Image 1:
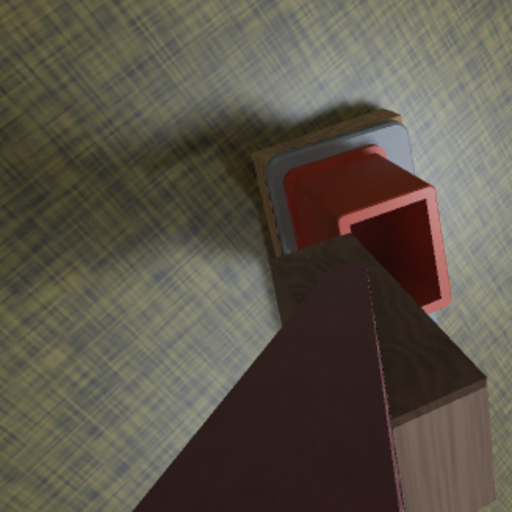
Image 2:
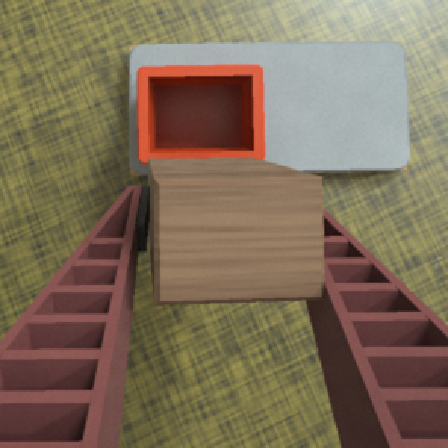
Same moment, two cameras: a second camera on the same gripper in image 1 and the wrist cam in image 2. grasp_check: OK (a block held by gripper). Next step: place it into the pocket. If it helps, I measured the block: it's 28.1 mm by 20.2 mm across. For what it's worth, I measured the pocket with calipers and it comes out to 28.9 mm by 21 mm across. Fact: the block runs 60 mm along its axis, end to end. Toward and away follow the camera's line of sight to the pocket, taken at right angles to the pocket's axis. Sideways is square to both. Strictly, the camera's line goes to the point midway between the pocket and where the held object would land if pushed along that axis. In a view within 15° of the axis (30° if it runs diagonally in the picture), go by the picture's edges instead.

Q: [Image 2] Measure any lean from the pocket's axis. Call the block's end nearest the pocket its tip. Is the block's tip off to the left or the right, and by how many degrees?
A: The left, 5°
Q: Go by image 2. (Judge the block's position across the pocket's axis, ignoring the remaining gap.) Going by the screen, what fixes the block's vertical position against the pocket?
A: Bring it higher
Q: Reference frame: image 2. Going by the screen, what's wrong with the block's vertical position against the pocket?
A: It's low
